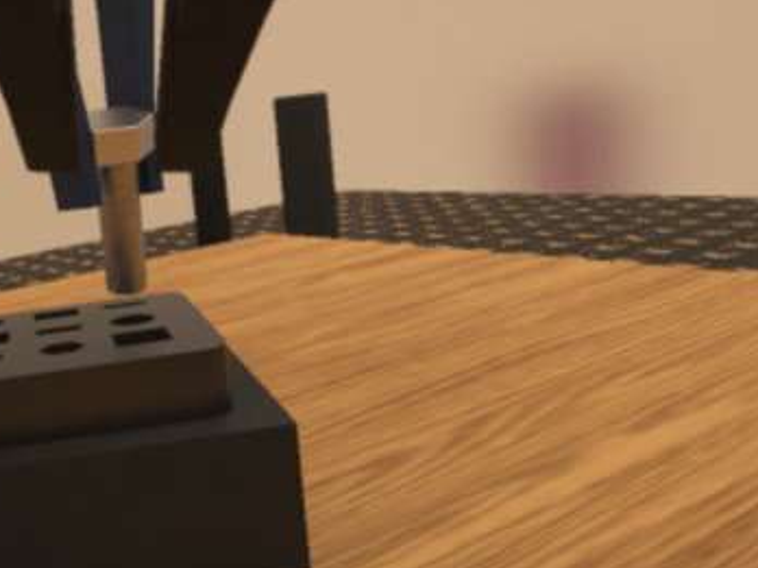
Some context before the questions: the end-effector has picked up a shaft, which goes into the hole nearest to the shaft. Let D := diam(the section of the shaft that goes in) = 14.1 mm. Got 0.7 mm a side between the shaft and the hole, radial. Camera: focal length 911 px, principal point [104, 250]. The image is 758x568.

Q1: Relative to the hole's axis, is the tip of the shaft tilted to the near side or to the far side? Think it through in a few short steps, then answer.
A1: If it were straight, the shaft would be seen about 79° from end-on
It's seen about 63° from end-on
Its tail end leans 79 - 63 = 16° to the near side, so its tip points to the far side
Final answer: Far side
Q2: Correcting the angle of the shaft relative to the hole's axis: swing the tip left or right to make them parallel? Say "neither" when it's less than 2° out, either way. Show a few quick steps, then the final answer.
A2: Tip at [127, 285]
50 mm back along its center line: [113, 147]
If it were straight, that would be at [109, 140]
The difference has a component of 3.2 px right
At about 3.05 px/mm, that's 3.2 / 3.05 = 1.0 mm
Its tail end leans asin(1.0 / 50) = 1° that way, so its tip points left
Final answer: neither
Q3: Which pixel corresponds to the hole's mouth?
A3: [132, 319]
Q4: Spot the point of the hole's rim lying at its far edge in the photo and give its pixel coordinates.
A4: [131, 314]
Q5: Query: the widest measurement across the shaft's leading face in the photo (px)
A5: 41
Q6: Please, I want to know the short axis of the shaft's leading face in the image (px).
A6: 19
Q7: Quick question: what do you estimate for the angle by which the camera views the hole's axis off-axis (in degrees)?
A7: 77
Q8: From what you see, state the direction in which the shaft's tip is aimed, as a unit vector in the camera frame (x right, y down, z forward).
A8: [0.10, 0.90, 0.42]
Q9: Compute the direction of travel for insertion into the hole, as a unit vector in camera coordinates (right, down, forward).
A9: [0.12, 0.98, 0.15]
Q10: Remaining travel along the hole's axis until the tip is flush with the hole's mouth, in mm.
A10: 12.1 mm
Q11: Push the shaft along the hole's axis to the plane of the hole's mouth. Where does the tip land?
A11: [131, 319]
